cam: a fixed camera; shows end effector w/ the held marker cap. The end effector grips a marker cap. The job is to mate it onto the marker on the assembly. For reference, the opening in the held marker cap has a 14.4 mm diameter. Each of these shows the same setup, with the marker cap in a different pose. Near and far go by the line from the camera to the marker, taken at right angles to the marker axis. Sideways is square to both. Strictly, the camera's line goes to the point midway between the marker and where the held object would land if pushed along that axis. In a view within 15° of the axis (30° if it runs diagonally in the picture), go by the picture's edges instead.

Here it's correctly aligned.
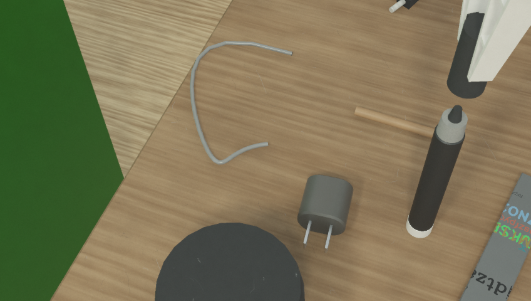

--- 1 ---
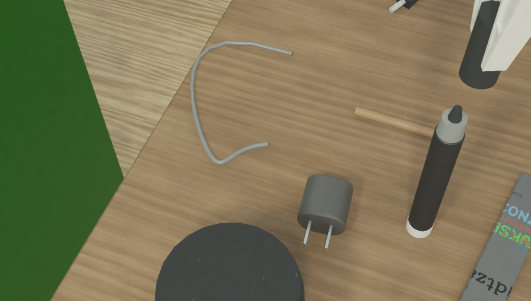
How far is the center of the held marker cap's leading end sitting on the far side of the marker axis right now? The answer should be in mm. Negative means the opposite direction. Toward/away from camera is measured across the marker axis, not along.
2.2

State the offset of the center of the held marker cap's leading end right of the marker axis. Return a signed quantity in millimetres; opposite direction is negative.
3.8

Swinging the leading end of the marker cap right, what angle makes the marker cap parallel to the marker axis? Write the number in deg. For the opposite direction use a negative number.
1
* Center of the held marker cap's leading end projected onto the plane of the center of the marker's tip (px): [466, 107]
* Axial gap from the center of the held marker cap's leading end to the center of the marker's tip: 22.3 mm

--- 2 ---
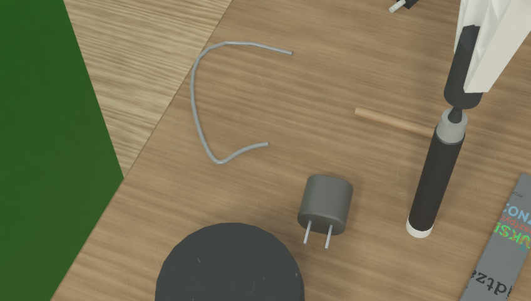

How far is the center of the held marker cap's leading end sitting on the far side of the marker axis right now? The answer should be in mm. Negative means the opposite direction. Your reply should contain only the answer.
0.2
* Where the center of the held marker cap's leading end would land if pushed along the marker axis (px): [457, 107]
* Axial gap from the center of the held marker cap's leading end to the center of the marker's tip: 9.1 mm

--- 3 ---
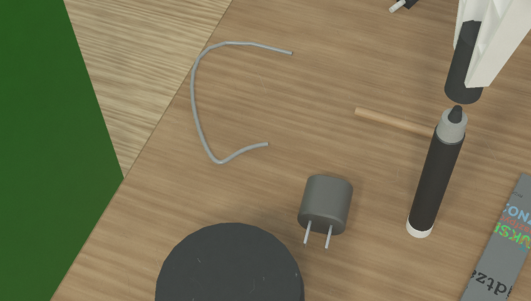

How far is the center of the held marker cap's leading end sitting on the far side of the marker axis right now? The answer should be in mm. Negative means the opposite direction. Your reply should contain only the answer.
4.0
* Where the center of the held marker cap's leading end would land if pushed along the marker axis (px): [458, 101]
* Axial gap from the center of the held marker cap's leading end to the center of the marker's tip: 7.9 mm

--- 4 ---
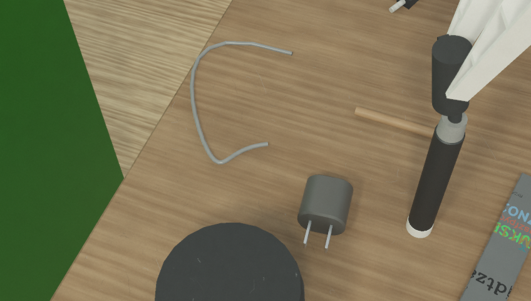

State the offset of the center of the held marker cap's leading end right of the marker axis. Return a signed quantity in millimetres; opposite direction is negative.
-4.1

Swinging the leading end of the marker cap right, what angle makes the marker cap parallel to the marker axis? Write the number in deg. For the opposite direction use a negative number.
-9
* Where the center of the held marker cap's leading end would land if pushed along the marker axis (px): [448, 108]
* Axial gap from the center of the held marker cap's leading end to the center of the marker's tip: 4.2 mm
